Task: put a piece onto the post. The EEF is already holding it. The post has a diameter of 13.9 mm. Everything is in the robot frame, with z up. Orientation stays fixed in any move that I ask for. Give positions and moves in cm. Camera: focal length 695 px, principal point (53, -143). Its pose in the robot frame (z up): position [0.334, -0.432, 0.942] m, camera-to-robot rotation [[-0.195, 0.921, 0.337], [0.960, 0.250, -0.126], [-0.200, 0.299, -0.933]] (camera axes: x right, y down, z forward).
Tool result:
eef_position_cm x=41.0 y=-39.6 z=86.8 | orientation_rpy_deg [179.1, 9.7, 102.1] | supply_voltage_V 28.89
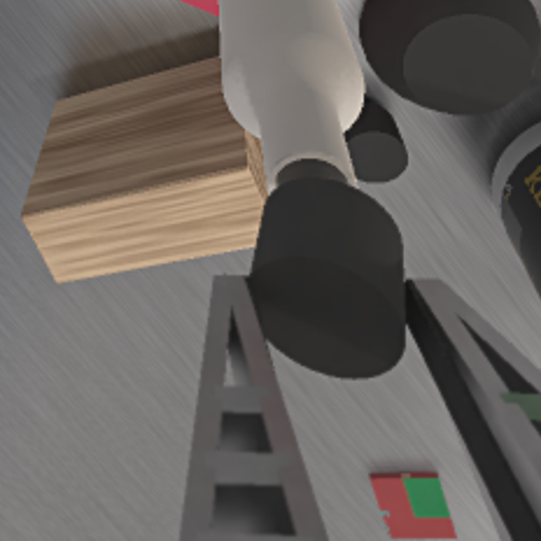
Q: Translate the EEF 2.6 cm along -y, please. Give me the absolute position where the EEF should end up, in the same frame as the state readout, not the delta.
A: x=41.0 y=-42.2 z=86.8
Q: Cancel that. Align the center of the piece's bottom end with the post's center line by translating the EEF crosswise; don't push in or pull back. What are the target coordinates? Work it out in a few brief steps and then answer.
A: Now at x=41.0 y=-39.6 z=86.8
Move by x=0.4 y=0.1 z=0.0
x: 41.0 + 0.4 = 41.4
y: -39.6 + 0.1 = -39.5
z: 86.8 + 0.0 = 86.8
=> x=41.4 y=-39.5 z=86.8
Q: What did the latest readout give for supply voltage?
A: 28.89 V
